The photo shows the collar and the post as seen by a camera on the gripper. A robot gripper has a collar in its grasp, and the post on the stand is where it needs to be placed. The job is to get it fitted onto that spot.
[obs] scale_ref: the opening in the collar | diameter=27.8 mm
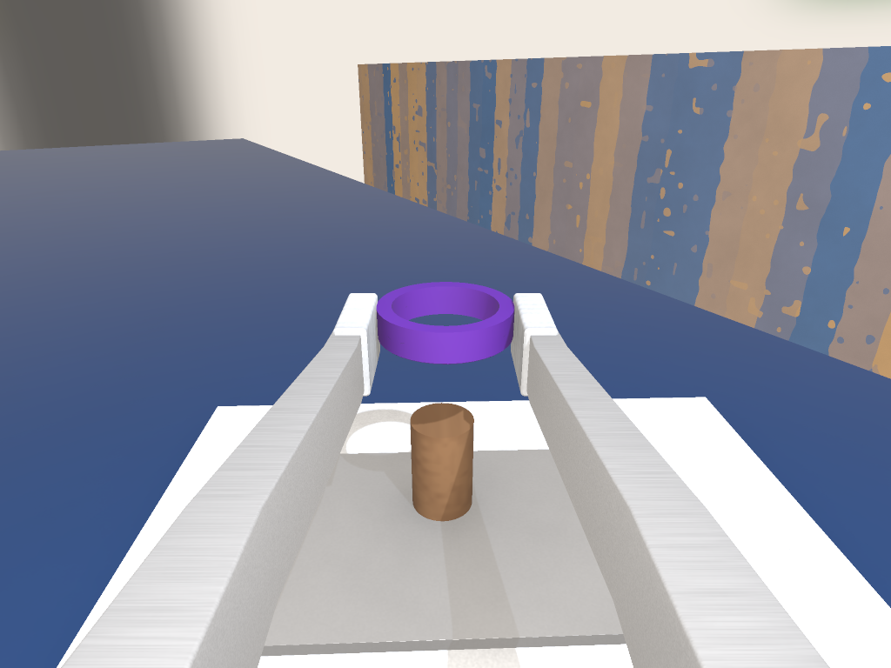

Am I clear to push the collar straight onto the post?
Yes. It's lined up and straight, so slide it straight on.

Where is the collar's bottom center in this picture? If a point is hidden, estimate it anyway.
(445, 333)

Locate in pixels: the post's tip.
(442, 419)

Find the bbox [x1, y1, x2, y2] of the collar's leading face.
[378, 309, 513, 364]

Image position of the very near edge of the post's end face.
(442, 437)

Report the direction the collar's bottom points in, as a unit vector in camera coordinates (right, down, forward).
[0.00, 0.91, 0.41]

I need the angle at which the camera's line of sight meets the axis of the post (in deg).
57°

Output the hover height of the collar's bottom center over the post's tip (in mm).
26.6 mm

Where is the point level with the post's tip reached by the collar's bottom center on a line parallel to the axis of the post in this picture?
(445, 419)
